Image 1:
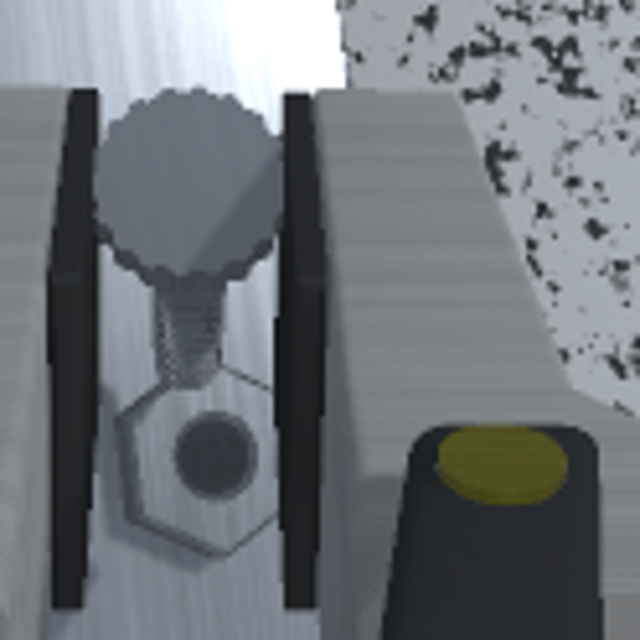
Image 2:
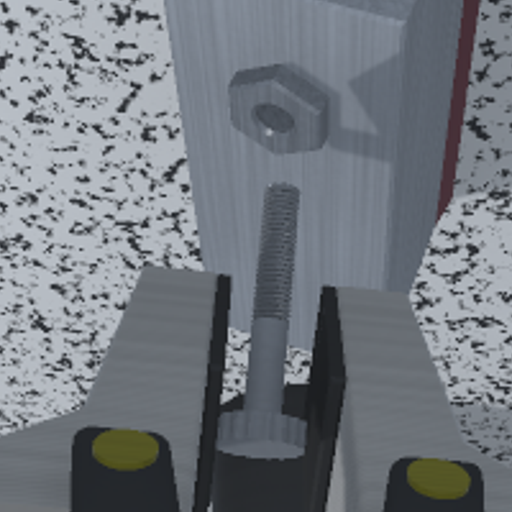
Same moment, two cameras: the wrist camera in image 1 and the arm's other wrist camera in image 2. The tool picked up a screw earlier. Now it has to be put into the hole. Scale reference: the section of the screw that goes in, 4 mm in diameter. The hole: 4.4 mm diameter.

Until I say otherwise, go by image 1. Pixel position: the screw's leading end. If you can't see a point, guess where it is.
[187, 359]
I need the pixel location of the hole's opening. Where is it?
[216, 456]
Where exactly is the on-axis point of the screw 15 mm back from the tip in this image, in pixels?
[188, 273]
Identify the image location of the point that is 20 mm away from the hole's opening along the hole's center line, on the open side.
[333, 434]
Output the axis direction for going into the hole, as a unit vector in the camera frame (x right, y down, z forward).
[-0.34, 0.19, 0.92]
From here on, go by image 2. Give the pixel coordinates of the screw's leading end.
[282, 190]
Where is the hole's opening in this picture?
[273, 121]
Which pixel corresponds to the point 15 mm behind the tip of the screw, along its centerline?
[270, 322]
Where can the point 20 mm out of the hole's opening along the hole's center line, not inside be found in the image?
[201, 267]
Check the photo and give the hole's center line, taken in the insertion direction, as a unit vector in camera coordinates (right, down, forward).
[0.33, -0.78, 0.52]
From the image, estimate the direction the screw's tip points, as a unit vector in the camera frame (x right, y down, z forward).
[0.07, -0.94, 0.33]
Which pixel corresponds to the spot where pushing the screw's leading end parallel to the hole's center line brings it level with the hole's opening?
[296, 160]
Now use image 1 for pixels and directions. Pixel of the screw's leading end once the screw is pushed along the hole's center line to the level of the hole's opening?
[166, 366]
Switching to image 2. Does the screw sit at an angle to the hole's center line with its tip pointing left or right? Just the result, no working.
left
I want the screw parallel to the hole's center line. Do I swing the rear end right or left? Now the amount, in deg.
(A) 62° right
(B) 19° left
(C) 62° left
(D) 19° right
B
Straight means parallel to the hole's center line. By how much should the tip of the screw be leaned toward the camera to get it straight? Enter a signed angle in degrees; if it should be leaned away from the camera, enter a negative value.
-9°
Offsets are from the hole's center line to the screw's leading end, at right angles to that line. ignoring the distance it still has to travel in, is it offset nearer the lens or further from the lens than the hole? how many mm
further from the lens, 4.6 mm
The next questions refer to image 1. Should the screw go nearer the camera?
No
